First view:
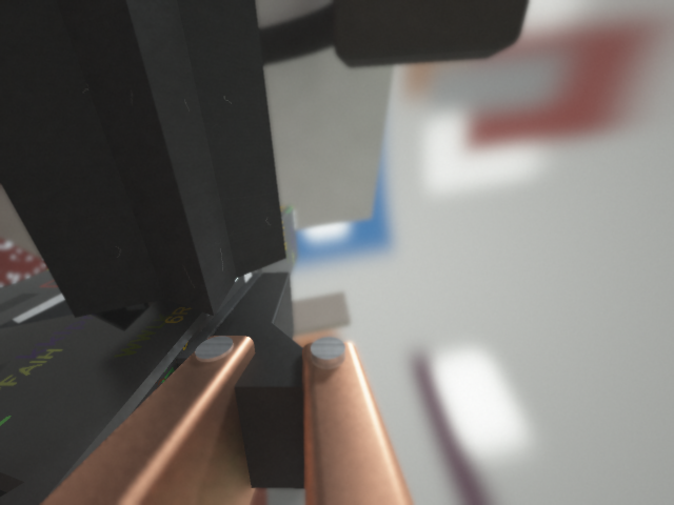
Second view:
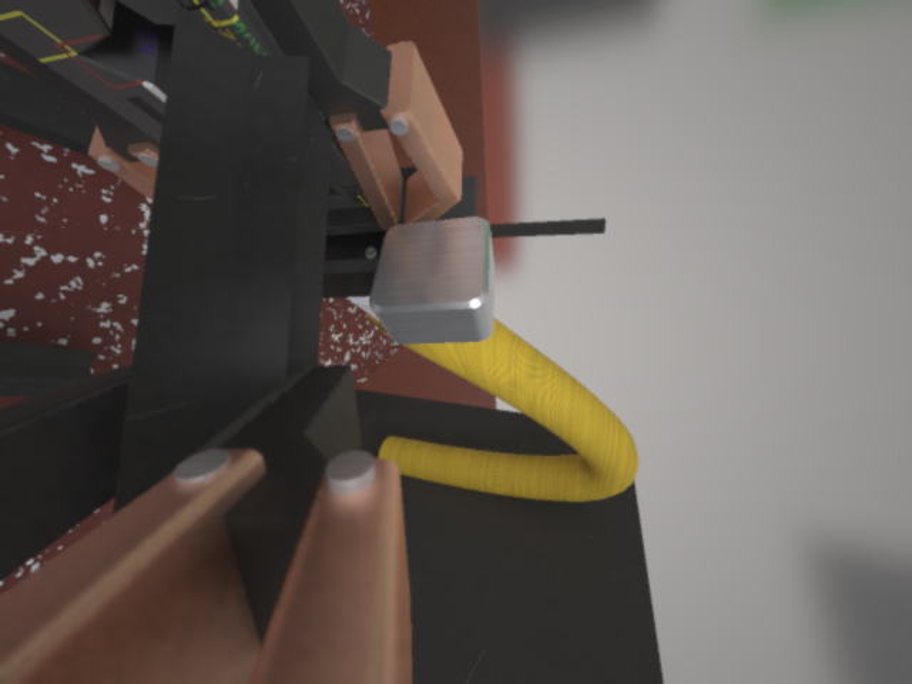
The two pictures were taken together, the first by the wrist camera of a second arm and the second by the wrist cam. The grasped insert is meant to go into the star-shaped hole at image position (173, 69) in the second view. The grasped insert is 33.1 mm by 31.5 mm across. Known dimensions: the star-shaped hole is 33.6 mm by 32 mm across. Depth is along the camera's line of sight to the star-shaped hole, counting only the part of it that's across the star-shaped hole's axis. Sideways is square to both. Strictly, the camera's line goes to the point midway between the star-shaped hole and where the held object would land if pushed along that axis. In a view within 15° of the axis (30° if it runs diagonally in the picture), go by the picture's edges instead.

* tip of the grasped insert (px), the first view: (197, 271)
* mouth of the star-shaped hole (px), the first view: (131, 282)
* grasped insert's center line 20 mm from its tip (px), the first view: (166, 163)
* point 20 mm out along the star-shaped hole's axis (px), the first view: (94, 189)
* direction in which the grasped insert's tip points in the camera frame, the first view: [0.03, 0.92, 0.40]
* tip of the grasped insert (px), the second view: (255, 91)
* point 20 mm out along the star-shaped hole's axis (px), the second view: (164, 153)
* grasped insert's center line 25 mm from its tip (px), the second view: (245, 198)
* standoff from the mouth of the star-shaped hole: 4.6 mm
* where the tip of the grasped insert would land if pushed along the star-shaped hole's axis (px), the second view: (257, 72)
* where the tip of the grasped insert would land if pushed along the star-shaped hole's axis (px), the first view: (202, 291)
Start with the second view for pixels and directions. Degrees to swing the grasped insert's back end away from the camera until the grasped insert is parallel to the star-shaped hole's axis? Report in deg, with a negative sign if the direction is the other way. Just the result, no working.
-1
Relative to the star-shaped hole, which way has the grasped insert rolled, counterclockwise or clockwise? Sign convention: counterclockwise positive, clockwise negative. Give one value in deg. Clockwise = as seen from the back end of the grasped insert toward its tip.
0
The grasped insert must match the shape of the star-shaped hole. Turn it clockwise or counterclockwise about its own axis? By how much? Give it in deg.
0°
